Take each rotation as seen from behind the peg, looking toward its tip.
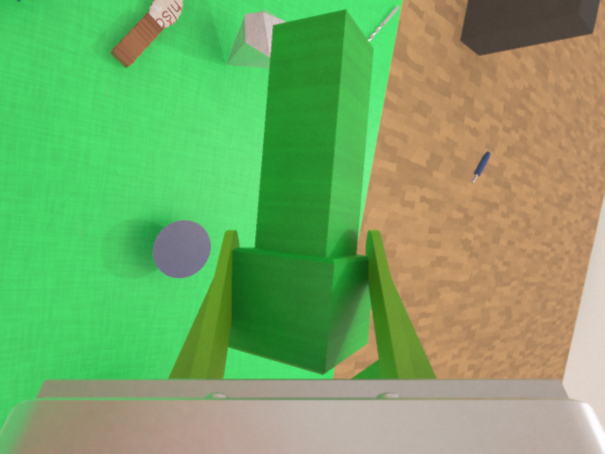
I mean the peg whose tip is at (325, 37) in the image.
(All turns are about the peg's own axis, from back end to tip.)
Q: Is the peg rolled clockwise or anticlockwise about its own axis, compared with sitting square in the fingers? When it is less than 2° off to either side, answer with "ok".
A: Anticlockwise

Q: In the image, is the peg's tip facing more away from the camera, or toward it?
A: Away

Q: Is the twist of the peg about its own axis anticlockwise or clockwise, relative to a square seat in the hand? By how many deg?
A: Anticlockwise, 29°
